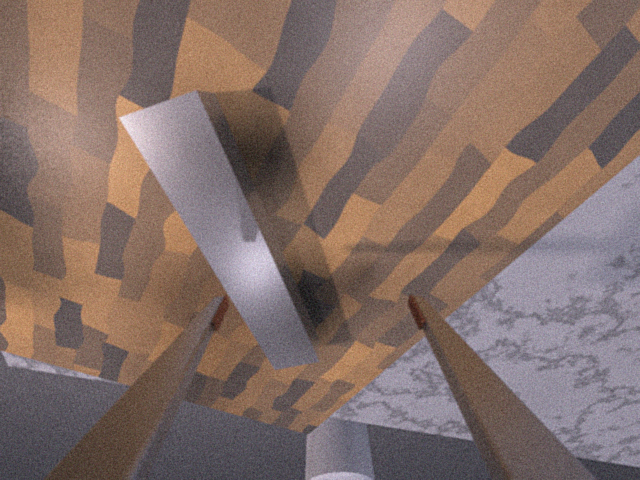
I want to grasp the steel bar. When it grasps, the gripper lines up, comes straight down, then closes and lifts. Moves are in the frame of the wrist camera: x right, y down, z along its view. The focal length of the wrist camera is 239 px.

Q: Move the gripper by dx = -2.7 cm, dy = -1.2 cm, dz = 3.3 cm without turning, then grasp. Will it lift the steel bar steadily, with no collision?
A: Yes

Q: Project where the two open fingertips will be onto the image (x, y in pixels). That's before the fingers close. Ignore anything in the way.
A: (204, 266) and (343, 266)

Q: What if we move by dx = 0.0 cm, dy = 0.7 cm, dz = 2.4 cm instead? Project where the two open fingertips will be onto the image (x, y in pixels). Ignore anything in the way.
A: (244, 301) and (393, 301)

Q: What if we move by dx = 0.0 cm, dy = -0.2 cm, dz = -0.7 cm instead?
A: (222, 299) and (413, 298)

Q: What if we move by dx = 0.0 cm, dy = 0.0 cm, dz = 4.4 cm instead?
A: (254, 283) and (383, 282)

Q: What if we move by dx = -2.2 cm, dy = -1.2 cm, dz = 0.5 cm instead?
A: (187, 273) and (360, 272)

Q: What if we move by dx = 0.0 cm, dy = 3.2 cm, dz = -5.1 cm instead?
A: (153, 472) and (479, 469)

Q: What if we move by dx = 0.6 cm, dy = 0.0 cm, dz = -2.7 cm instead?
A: (214, 319) and (451, 318)

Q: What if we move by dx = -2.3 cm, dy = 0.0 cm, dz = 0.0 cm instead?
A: (179, 300) and (359, 299)
